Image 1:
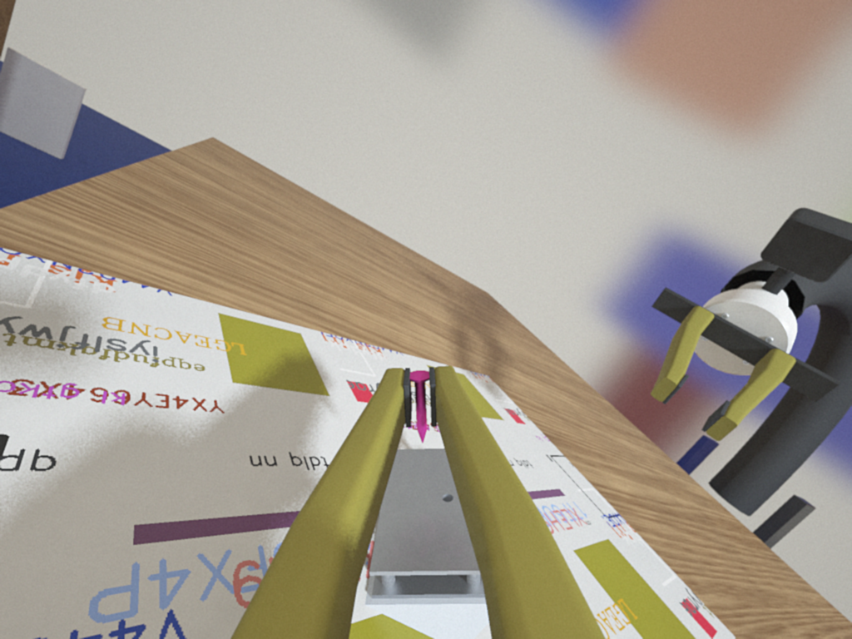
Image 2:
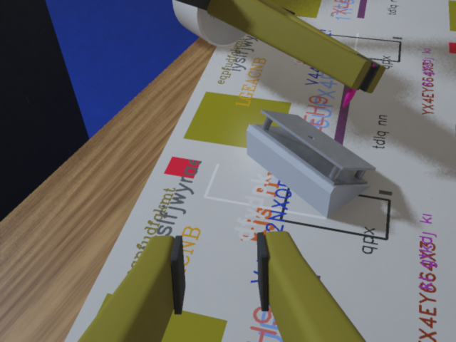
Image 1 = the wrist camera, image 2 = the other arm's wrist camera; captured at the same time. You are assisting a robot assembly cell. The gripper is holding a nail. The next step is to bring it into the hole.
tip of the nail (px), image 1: (422, 442)
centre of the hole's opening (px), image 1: (447, 497)
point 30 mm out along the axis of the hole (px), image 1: (446, 438)
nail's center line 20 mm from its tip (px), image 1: (420, 401)
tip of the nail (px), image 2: (343, 107)
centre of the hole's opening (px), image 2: (311, 137)
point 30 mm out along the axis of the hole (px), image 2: (333, 96)
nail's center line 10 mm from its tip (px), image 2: (350, 93)
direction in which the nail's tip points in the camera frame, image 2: [-0.40, 0.84, 0.36]
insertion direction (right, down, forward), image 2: [-0.40, 0.84, 0.36]
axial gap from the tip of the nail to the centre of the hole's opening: 25.3 mm
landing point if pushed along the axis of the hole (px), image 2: (324, 141)
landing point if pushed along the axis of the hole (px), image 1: (424, 491)

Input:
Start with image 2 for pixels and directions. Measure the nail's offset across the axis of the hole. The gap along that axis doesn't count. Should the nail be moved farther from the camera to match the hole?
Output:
No

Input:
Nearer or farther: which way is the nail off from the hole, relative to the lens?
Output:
Farther
